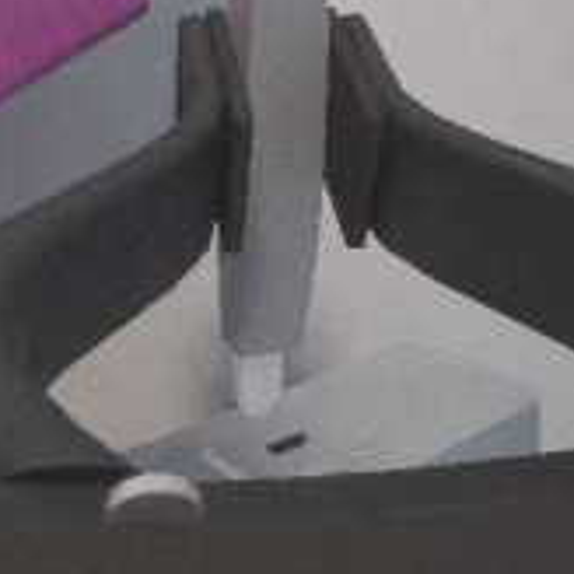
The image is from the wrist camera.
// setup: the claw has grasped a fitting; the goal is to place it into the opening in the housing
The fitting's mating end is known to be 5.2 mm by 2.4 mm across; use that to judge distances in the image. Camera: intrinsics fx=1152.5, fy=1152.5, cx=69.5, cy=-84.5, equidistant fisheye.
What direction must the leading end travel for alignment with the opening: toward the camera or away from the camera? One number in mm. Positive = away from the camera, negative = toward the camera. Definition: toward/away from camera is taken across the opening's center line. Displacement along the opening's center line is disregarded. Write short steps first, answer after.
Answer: Leading end at [255, 414], opening at [289, 443]
Gap along the axis ≈ 5.6 mm
Pushed straight in, it lands at [259, 455]
Its miss has a component of 8.3 px toward the camera
Scale that way ≈ 4.09 px/mm
Offset = 8.3 / 4.09 = 2.0 mm
Answer: +2.0
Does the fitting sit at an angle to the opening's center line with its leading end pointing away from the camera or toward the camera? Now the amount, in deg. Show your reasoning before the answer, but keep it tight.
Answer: If it were straight, the fitting would be seen about 62° from end-on
It's seen about 60° from end-on
Its tail end leans 62 - 60 = 2° toward the camera, so its leading end points away from the camera
Answer: 2 deg away
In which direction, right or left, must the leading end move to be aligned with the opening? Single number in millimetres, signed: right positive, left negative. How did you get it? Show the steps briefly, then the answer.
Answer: Leading end at [255, 414], opening at [289, 443]
Gap along the axis ≈ 5.6 mm
Pushed straight in, it lands at [259, 455]
Its miss has a component of 30.9 px left
Scale that way ≈ 8.6 px/mm
Offset = 30.9 / 8.6 = 3.6 mm
Answer: +3.6
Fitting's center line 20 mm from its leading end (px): [266, 255]
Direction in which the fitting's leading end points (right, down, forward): [-0.01, 1.00, 0.09]
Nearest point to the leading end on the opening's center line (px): [285, 402]
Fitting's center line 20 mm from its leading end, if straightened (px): [235, 254]
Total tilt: 10 deg
